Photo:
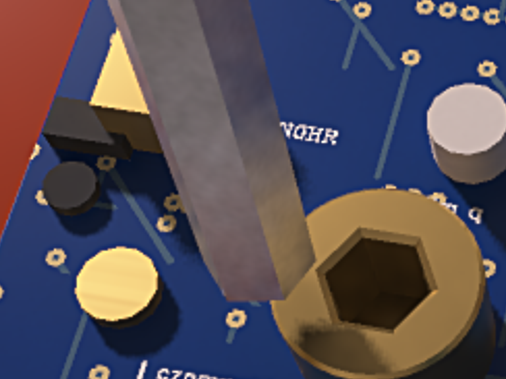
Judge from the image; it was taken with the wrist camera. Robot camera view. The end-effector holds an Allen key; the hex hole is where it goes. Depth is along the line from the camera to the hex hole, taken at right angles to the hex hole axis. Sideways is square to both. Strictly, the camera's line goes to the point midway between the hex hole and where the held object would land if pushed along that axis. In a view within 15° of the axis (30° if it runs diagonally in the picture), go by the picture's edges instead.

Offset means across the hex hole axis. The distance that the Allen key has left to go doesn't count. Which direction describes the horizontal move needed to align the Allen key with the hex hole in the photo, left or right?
Right

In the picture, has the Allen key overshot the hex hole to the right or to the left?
It has overshot to the left.

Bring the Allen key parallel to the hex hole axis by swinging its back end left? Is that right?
Yes

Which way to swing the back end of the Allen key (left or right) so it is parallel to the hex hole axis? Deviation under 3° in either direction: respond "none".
Left

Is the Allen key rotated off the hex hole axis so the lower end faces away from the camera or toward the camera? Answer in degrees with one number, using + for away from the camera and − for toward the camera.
-8.1

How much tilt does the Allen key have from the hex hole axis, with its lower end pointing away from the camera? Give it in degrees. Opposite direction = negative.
-8.1

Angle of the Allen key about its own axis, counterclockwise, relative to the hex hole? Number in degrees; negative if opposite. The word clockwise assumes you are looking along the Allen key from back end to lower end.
+12.3

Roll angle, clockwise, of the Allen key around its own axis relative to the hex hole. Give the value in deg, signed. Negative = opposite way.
-12.3
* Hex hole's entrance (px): x=376, y=279
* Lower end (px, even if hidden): x=261, y=265
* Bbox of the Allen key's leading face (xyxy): [216, 232, 307, 299]
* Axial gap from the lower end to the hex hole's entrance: 4 mm
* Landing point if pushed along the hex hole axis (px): x=273, y=289
